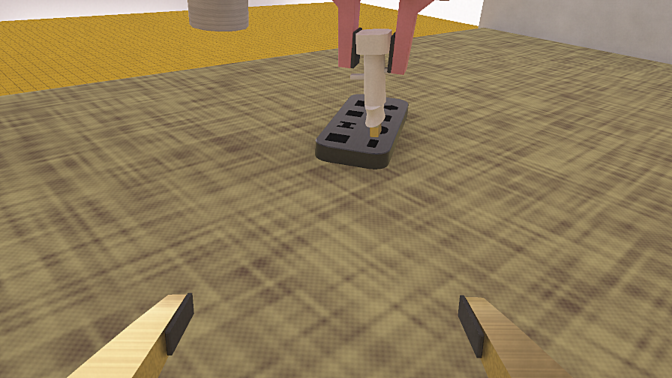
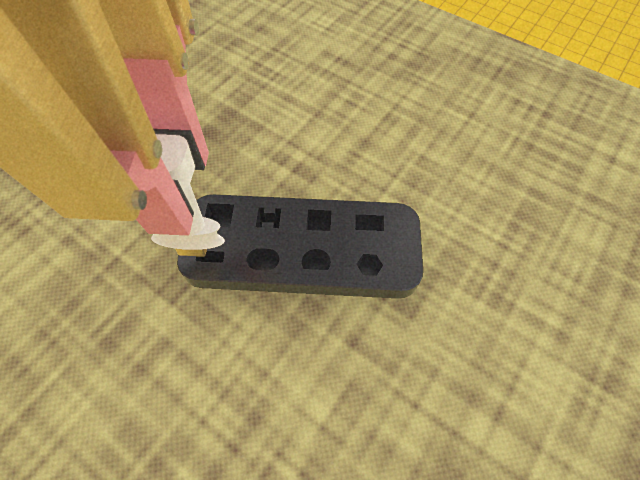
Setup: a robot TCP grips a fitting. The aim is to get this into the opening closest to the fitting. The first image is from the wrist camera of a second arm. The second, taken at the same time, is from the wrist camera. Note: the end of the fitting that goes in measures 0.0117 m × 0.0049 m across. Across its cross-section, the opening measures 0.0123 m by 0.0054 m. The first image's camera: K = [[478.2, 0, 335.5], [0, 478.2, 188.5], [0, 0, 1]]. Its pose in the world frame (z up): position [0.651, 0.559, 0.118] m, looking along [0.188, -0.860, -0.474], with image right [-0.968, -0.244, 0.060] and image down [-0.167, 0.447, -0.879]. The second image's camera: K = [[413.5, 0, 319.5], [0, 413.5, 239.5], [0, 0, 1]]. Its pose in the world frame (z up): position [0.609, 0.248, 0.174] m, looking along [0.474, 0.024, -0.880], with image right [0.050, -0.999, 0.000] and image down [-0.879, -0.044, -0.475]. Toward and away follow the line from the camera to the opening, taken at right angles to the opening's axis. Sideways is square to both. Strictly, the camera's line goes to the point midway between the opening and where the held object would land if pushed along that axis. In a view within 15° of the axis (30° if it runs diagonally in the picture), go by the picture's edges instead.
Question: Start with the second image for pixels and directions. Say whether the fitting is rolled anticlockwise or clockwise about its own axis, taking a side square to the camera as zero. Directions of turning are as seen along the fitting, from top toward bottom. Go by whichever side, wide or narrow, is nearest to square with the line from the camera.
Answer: Clockwise
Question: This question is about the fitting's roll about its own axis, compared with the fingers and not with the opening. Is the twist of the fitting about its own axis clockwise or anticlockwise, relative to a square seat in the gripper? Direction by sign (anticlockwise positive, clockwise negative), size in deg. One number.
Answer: 0
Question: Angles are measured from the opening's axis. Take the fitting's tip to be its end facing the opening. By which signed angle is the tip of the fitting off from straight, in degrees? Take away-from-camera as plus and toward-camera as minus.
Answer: -5°
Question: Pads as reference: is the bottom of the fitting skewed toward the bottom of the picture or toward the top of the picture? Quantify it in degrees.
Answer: 7° down
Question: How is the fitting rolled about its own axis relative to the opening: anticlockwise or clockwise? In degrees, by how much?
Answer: 0°
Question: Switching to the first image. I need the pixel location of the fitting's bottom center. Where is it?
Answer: [375, 133]
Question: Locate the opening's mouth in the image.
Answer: [372, 143]
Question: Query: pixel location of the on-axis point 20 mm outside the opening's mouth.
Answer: [376, 110]
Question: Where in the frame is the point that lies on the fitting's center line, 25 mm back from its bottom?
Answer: [374, 90]
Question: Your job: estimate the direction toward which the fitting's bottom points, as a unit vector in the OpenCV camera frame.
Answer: [0.05, 0.90, 0.44]
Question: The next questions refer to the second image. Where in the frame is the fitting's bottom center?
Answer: [192, 251]
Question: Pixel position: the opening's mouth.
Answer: [210, 256]
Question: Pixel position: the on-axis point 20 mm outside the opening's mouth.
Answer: [198, 234]
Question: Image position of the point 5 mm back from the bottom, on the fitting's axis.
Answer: [190, 244]
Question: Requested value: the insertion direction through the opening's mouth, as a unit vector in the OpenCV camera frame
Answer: [0.00, 0.47, 0.88]
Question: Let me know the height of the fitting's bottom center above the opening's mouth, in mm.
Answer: 8.2
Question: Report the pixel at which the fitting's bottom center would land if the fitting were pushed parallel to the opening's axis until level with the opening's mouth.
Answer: [197, 259]
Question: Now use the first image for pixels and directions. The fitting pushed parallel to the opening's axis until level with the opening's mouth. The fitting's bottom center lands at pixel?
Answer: [374, 147]
